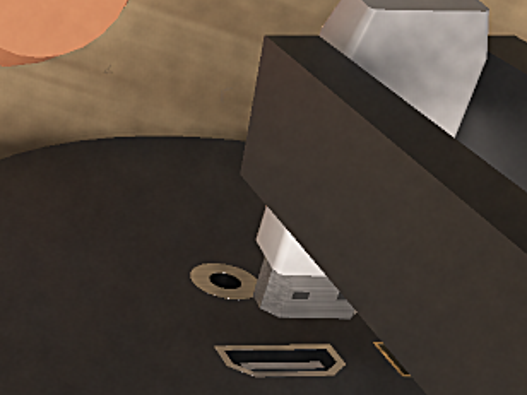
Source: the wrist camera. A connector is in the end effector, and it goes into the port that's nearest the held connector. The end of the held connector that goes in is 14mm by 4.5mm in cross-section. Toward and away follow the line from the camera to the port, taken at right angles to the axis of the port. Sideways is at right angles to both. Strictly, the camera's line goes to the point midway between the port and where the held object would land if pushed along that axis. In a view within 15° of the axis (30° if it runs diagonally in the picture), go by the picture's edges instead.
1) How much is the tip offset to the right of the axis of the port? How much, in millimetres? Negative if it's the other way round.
1.7

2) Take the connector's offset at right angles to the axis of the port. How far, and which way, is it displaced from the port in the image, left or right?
1.7 mm right

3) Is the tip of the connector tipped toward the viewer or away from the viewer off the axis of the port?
away

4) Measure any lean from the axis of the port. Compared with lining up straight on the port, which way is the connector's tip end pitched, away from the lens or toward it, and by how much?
Away from the lens, 7.5°

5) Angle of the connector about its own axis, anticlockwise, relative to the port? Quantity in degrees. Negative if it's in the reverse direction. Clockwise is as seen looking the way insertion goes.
-1.3

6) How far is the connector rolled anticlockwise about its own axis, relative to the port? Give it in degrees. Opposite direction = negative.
-1.3

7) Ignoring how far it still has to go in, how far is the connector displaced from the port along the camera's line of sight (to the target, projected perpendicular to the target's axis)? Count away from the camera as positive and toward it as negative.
+5.5 mm

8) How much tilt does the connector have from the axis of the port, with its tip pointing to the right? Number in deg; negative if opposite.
-5.4

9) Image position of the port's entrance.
(283, 360)

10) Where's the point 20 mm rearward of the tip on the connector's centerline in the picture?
(348, 193)

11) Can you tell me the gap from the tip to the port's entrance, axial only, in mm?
5.9 mm

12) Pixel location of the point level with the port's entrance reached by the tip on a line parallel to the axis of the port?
(300, 343)

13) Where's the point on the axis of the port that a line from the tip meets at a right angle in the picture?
(290, 324)

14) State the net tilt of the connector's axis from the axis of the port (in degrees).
9.3 degrees
